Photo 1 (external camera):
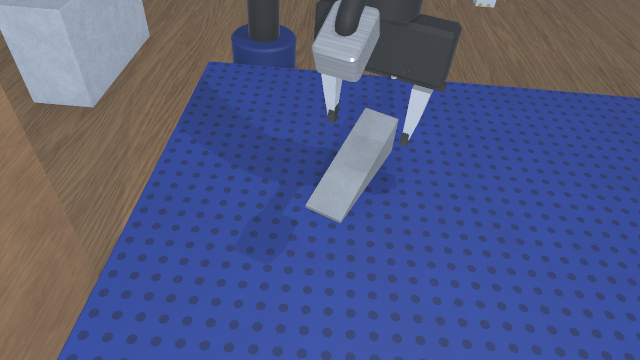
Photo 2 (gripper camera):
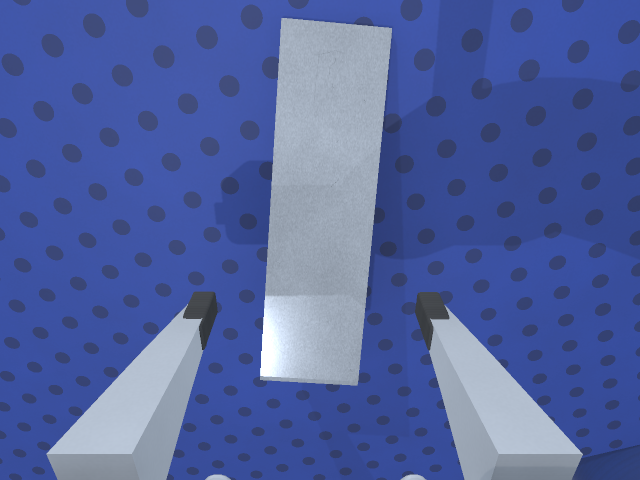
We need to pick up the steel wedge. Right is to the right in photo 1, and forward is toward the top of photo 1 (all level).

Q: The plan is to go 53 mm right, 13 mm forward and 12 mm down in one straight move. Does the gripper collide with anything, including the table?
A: Yes.
